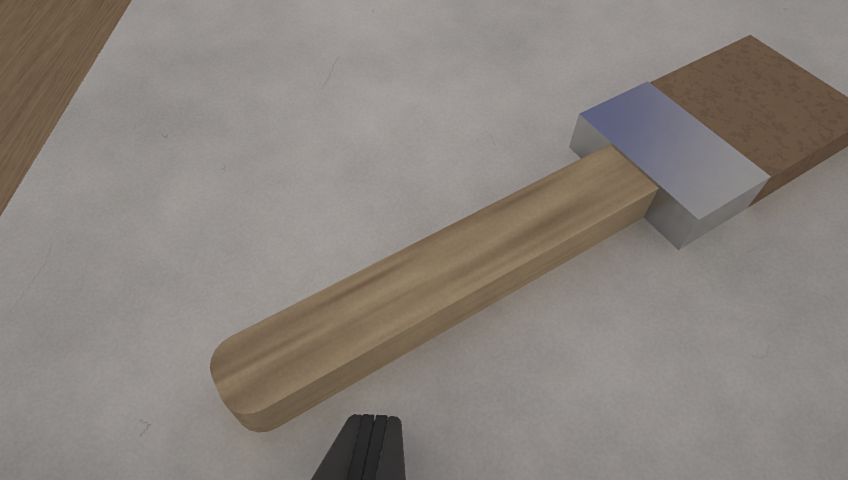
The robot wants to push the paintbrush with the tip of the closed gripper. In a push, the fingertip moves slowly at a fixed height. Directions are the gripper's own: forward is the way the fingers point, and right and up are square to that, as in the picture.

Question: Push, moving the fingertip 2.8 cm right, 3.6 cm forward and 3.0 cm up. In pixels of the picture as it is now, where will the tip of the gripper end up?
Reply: [505, 240]

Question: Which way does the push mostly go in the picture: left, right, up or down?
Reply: up

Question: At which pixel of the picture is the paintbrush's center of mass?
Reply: [618, 184]

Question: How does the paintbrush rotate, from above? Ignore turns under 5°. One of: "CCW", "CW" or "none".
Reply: CW
